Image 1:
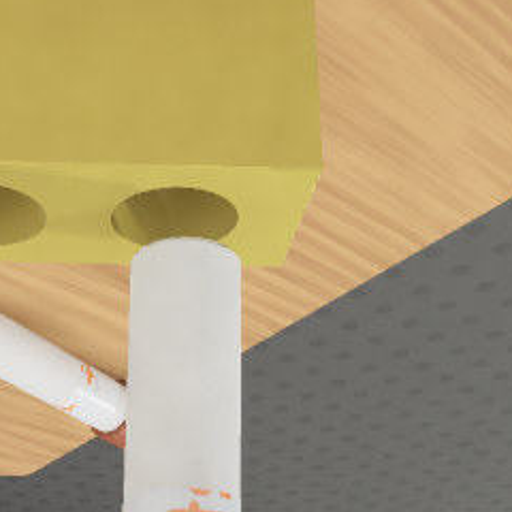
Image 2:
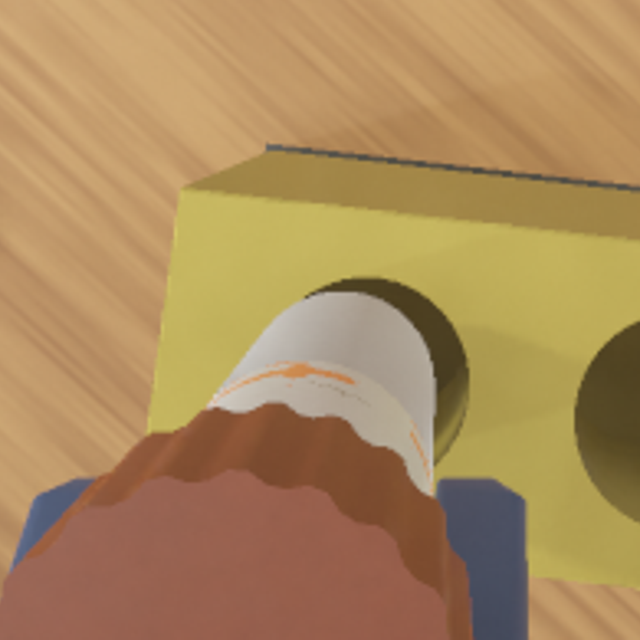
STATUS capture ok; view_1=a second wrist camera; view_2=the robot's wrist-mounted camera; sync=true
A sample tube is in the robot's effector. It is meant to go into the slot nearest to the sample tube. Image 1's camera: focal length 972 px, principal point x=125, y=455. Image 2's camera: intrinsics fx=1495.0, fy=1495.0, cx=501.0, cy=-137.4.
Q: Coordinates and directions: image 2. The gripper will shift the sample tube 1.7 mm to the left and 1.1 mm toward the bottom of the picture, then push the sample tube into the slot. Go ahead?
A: Not yet. That move goes the wrong way. Move the sample tube 1.7 mm to the right and 1.1 mm toward the bottom of the picture. Then guide it straight in.
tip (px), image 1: x=185, y=259
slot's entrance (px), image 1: x=174, y=220
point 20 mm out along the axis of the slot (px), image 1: x=175, y=339
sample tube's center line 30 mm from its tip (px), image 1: x=182, y=445
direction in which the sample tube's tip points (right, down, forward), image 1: [0.03, -0.97, 0.23]
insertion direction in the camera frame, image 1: [0.01, -0.97, 0.25]
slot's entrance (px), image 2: x=364, y=385
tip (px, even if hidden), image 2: x=340, y=387
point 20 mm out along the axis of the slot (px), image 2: x=345, y=437
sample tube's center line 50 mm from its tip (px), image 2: x=283, y=549
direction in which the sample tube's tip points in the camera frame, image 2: [-0.04, 0.16, 0.99]
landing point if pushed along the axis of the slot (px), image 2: x=346, y=373
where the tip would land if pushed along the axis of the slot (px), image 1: x=185, y=223
